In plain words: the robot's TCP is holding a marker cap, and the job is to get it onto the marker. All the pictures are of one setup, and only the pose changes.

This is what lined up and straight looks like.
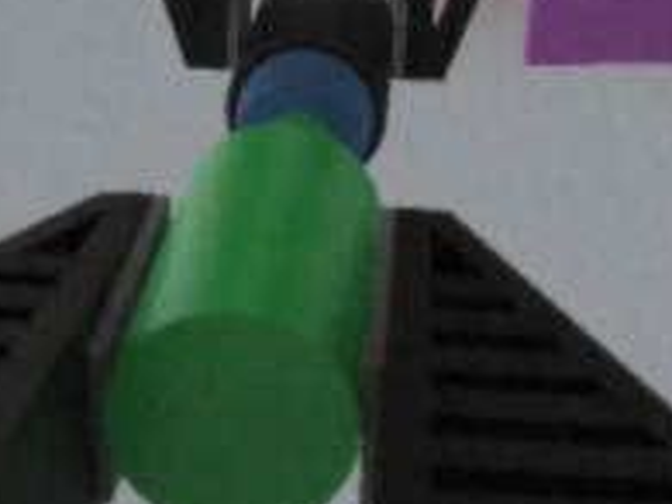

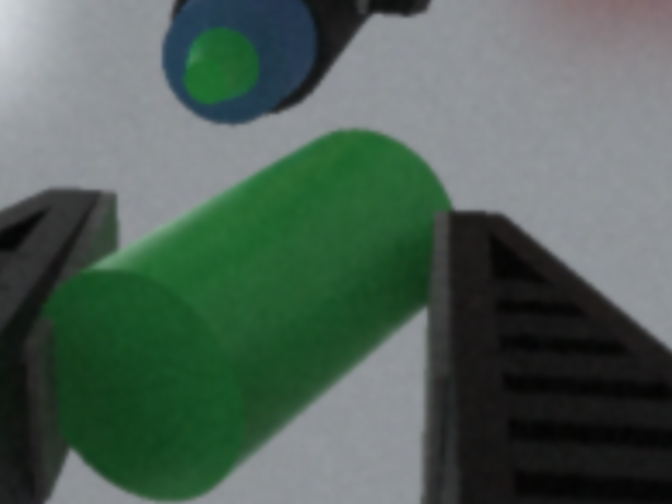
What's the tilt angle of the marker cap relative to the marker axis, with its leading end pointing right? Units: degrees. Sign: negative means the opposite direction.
15.9

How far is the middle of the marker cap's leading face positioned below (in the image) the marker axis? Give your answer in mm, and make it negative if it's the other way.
9.6
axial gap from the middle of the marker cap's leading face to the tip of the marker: 8.0 mm

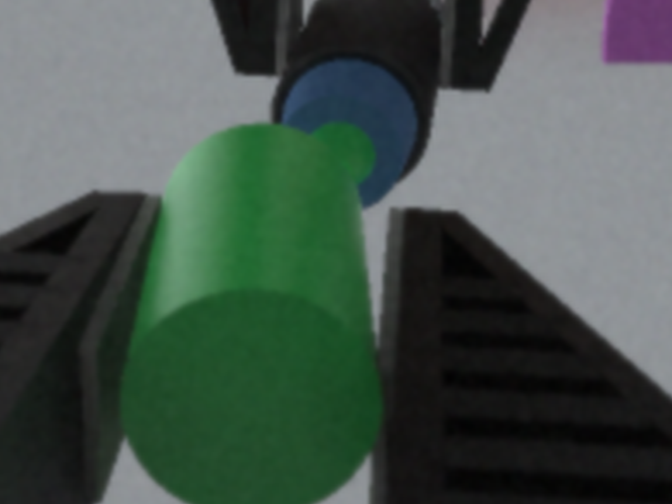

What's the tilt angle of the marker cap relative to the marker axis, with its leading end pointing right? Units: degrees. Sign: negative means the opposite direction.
-6.8
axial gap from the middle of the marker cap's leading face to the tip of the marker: 12.1 mm

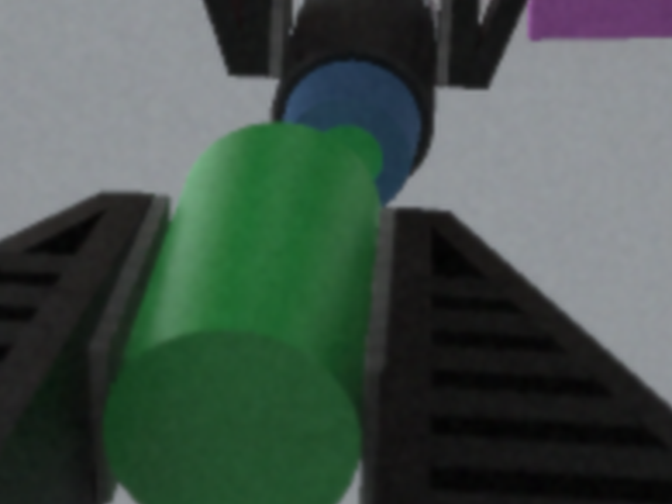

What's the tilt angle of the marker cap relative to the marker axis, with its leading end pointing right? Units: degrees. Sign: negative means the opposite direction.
-0.2

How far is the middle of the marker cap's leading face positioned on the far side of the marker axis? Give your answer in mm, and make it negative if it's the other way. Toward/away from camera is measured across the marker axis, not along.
-0.4
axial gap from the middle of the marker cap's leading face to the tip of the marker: 9.7 mm

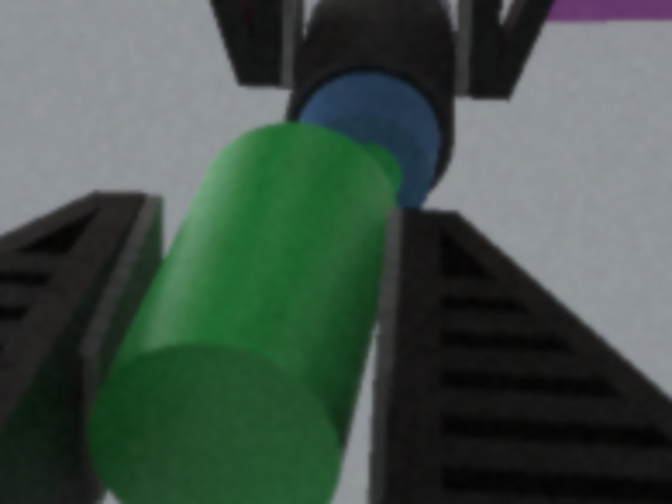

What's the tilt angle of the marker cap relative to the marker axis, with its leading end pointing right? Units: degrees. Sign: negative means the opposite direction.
4.2
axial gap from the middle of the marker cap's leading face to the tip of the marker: 2.5 mm
